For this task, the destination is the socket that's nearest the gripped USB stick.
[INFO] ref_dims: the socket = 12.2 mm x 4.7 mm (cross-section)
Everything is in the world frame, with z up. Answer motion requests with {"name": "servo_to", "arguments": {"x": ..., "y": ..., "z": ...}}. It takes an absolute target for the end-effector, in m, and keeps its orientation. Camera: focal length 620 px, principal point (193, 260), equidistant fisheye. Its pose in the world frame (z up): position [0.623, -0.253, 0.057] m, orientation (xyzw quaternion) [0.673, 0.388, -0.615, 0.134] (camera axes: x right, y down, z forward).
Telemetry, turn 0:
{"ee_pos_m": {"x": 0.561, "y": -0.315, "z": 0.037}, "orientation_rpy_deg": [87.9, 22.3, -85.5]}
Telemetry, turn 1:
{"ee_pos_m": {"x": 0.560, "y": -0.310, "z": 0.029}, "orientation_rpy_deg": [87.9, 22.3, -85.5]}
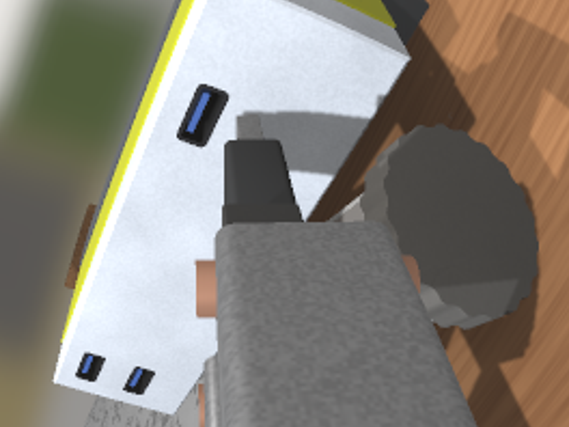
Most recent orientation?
[87.9, 22.3, -85.5]
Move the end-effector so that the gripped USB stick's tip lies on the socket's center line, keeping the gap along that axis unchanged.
{"name": "servo_to", "arguments": {"x": 0.560, "y": -0.309, "z": 0.039}}
